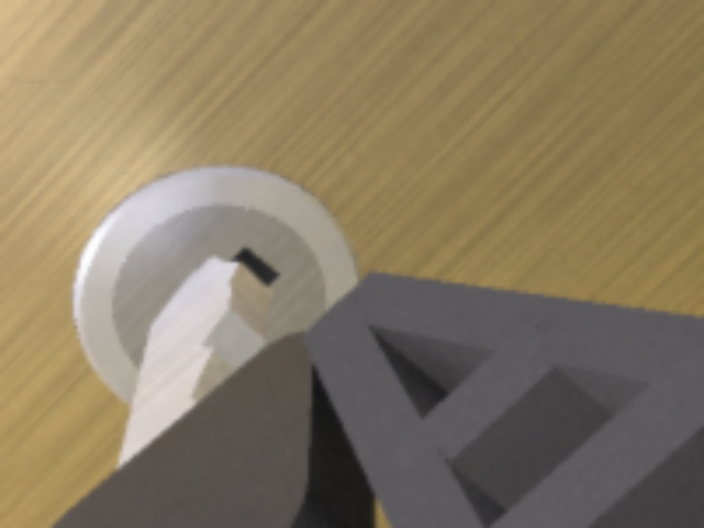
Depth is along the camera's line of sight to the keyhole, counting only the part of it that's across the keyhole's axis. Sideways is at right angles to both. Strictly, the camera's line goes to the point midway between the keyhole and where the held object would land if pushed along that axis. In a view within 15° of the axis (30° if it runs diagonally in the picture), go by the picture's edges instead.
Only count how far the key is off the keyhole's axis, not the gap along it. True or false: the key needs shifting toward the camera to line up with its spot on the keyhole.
False
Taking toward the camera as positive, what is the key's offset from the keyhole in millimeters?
3.5 mm
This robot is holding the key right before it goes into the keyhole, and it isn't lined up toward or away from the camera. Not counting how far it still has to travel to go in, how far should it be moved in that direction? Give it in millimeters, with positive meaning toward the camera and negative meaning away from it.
-3.5 mm
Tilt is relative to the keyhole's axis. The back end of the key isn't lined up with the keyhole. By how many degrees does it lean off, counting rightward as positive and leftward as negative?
-13°
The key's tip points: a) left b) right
b
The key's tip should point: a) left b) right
a
